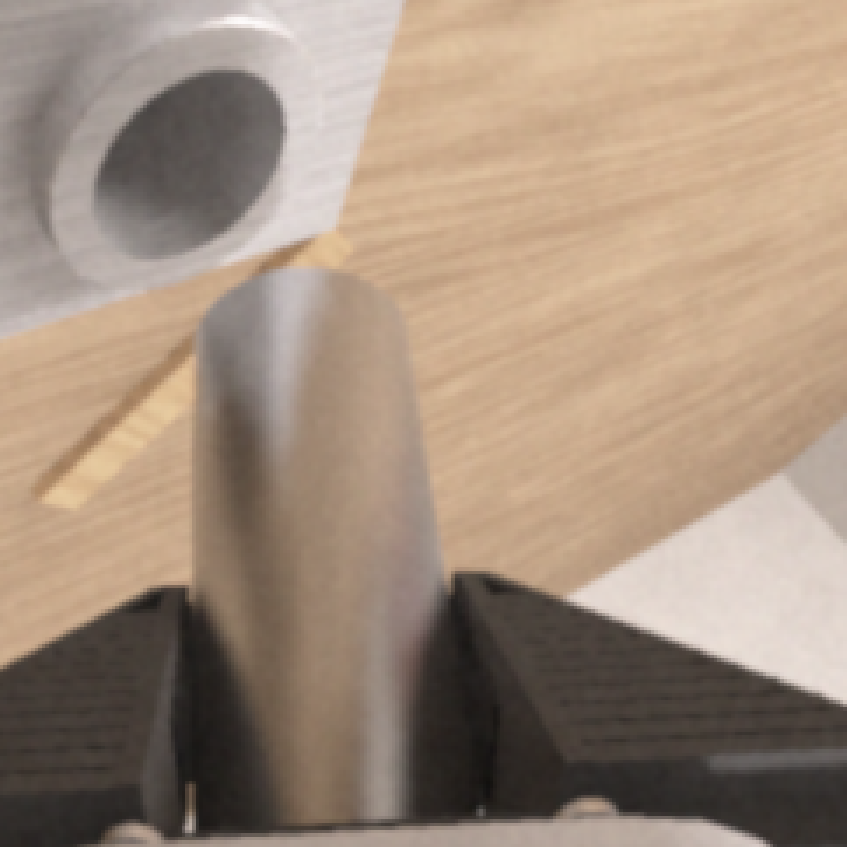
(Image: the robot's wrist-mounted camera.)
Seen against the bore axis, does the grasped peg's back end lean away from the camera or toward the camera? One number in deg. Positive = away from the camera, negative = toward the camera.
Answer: -22.2
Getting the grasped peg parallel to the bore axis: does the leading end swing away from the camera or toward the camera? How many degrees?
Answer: toward, 22.2°
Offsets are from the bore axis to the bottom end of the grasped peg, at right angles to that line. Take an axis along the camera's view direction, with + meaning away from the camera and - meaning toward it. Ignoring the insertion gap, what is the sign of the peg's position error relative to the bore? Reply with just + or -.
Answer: +
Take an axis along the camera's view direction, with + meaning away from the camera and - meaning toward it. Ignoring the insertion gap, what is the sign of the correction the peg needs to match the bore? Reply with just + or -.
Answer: -
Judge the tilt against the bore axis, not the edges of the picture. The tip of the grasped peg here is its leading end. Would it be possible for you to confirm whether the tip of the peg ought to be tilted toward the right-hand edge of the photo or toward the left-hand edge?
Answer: It ought to be tilted toward the left-hand edge.
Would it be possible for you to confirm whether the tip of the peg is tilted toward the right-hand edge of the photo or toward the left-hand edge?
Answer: It is tilted toward the right-hand edge.
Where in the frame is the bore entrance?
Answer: [192, 172]
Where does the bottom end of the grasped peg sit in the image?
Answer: [302, 352]
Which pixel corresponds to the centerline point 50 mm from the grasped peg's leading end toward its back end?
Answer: [324, 656]
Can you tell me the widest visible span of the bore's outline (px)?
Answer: 226 px
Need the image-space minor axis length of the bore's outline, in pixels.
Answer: 150 px
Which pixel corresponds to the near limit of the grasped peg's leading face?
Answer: [263, 273]
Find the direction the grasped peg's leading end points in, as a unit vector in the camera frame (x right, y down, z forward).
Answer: [-0.06, -0.86, 0.51]
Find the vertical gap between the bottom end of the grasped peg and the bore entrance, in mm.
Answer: 33.6 mm
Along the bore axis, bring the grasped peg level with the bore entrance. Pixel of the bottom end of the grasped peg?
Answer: [185, 197]
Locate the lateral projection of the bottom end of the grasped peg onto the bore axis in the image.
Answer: [312, 330]
